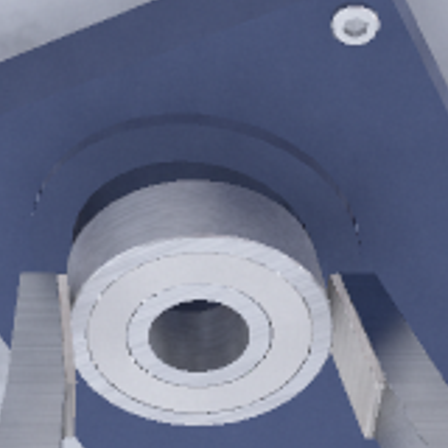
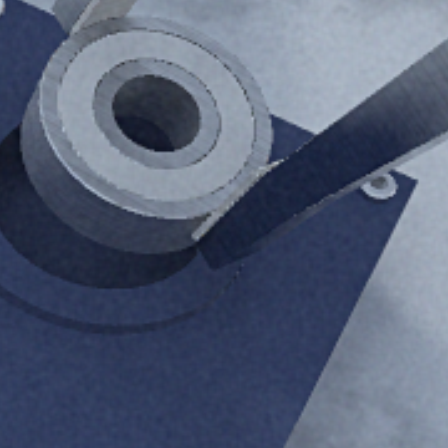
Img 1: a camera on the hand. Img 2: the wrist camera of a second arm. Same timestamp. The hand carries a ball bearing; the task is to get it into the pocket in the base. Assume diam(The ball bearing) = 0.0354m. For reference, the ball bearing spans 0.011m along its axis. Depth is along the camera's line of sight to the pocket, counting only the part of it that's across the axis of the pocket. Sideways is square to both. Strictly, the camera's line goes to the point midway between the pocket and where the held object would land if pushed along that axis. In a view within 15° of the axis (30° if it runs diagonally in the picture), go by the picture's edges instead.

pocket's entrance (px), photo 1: (190, 255)
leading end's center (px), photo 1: (190, 278)
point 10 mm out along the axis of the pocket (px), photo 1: (187, 305)
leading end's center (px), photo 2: (133, 152)
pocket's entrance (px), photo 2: (99, 194)
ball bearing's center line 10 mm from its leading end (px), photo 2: (155, 115)
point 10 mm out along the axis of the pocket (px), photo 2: (114, 154)
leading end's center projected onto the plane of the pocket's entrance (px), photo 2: (120, 185)
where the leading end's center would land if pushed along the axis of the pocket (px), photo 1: (192, 236)

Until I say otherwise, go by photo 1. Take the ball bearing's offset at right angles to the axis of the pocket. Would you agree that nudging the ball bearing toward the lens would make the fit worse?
Yes

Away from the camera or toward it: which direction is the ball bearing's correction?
Away from the camera.

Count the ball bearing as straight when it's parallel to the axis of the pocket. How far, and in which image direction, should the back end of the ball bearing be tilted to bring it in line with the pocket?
8° to the left

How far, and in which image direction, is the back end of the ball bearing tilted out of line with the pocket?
8° to the right

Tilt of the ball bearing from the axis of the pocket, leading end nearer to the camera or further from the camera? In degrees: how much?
1 degree further
